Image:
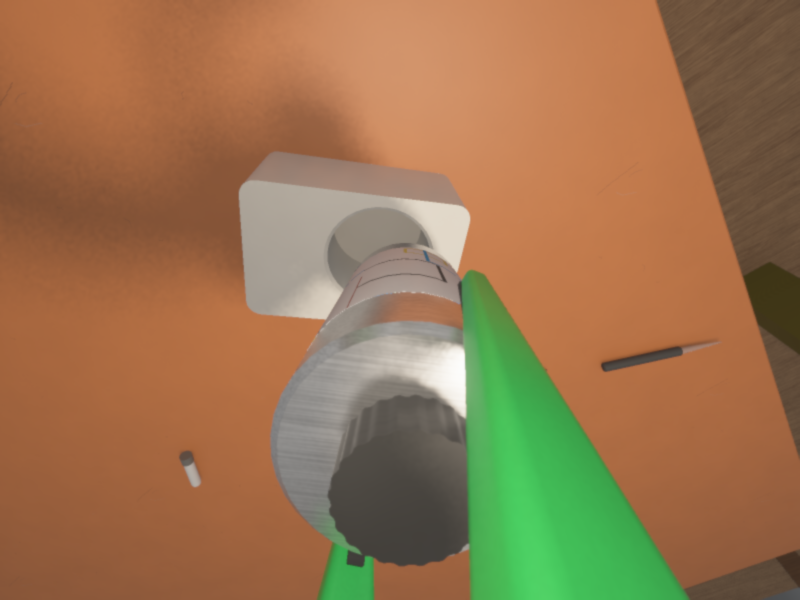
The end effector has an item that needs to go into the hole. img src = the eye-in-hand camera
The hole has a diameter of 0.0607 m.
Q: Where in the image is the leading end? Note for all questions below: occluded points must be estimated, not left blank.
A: (405,299)
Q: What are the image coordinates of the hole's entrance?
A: (379,260)
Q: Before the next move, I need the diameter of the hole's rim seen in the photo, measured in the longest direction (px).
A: 103
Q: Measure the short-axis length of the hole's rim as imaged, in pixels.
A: 92
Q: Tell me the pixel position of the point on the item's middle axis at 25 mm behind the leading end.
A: (405,314)
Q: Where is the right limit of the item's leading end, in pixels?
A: (458,295)
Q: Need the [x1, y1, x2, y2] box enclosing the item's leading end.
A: [351, 246, 458, 349]
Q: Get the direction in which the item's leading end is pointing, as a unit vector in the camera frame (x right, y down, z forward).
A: [0.00, -0.26, 0.96]
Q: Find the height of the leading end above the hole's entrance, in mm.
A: 42.5
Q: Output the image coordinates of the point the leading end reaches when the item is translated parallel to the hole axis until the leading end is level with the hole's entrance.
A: (399,260)
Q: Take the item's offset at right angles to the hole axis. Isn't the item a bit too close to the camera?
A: No
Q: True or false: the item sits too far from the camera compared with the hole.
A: True
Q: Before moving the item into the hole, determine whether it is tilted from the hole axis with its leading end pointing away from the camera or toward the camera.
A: Away
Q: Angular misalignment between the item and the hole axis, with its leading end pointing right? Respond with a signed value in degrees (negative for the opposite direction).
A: 3
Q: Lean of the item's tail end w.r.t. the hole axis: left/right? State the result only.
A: Left
